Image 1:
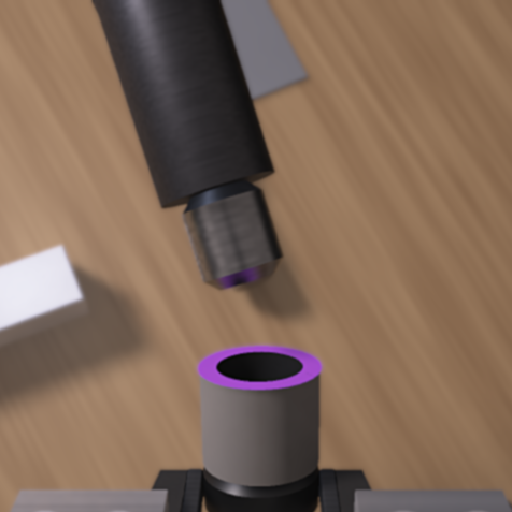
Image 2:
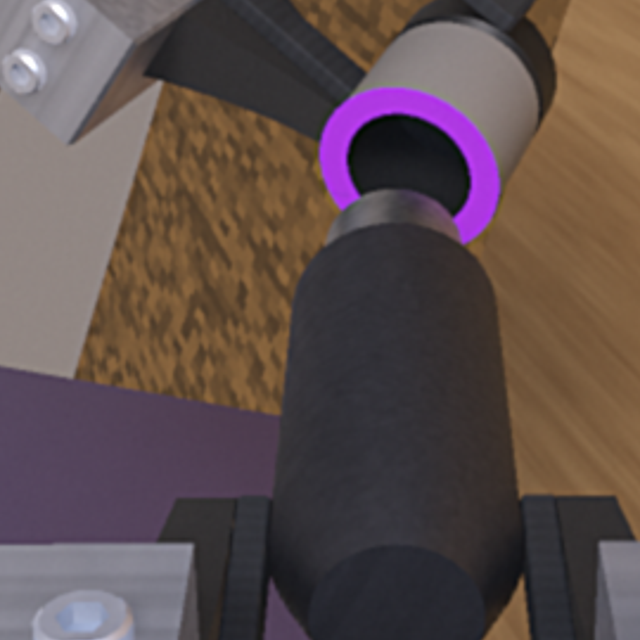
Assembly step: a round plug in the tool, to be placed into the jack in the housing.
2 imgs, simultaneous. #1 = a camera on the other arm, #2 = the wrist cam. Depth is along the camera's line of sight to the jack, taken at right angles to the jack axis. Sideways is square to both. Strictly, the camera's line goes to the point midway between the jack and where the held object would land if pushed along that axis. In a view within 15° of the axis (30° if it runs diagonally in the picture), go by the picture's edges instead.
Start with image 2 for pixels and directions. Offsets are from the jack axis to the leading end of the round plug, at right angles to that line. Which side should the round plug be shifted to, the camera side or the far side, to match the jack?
The far side, 1.4 mm.
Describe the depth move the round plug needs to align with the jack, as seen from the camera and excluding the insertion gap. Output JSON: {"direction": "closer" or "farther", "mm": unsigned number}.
{"direction": "farther", "mm": 1.4}
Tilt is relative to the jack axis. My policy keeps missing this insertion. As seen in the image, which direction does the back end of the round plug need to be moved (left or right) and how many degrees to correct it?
Left, 14 degrees
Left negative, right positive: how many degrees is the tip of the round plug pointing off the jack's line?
-14°
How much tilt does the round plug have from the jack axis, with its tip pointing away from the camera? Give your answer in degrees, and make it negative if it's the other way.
16
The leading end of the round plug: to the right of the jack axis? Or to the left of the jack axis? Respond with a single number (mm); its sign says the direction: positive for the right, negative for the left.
2.6
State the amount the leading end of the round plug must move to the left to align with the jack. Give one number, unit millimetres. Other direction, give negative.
2.6
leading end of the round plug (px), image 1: [247, 281]
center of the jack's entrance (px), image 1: [259, 366]
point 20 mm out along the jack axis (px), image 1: [257, 233]
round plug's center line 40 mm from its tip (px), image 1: [162, 16]
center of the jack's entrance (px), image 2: [408, 171]
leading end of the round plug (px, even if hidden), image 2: [394, 243]
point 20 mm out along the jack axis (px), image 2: [334, 282]
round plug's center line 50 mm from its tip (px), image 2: [396, 571]
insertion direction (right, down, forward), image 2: [0.34, -0.48, 0.81]
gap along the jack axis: 12.4 mm
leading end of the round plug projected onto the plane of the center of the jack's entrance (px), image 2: [436, 176]
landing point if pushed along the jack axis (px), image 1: [249, 360]
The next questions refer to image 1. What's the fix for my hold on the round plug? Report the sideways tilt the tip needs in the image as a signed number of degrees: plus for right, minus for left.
-17°
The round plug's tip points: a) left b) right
b
